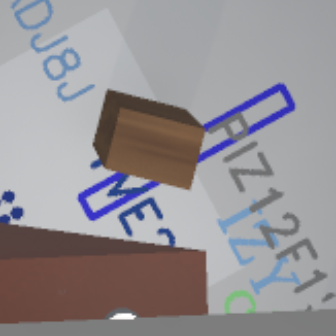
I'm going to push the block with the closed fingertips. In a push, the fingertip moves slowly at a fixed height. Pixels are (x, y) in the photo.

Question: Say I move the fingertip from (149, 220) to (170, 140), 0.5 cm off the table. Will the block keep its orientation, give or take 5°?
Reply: No.
